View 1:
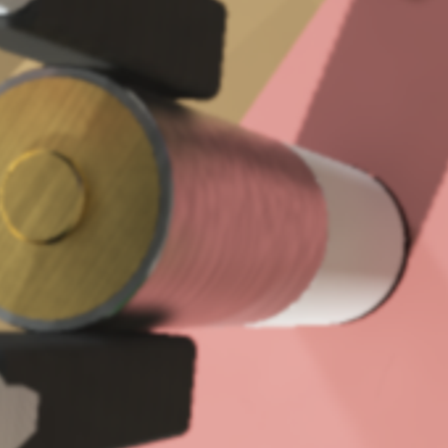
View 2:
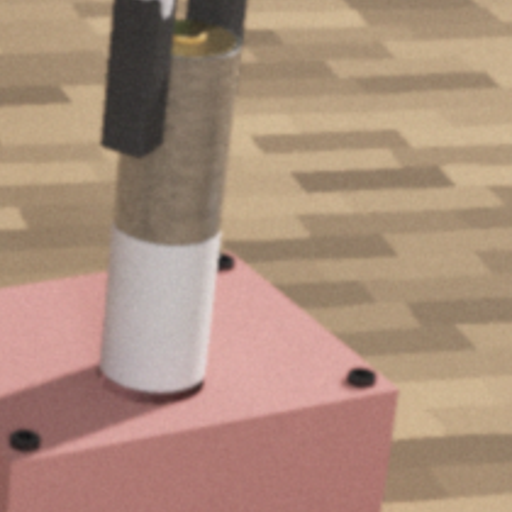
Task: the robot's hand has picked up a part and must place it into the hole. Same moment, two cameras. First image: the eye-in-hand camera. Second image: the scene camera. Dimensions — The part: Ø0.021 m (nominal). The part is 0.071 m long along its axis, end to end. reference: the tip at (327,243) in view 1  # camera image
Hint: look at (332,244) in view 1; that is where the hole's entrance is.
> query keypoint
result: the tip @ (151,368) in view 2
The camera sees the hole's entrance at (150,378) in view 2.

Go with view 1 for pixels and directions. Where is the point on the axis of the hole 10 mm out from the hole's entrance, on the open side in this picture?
(308,240)
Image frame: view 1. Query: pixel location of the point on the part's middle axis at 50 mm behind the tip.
(161,216)
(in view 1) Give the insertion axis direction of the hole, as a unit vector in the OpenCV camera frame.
[0.33, 0.05, 0.94]
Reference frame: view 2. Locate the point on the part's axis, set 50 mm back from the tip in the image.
(175,135)
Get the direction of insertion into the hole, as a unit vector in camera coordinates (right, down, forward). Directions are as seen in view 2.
[-0.06, 0.88, 0.47]
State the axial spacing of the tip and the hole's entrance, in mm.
2.3 mm
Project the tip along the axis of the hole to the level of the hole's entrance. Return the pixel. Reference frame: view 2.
(150,378)
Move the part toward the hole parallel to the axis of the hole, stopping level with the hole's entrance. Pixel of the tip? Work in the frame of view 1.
(332,244)
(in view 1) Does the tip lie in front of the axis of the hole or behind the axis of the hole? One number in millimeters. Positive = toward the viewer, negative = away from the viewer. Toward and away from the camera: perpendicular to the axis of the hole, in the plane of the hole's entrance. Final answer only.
0.0
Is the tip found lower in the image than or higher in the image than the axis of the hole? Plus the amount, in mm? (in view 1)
0.0 mm
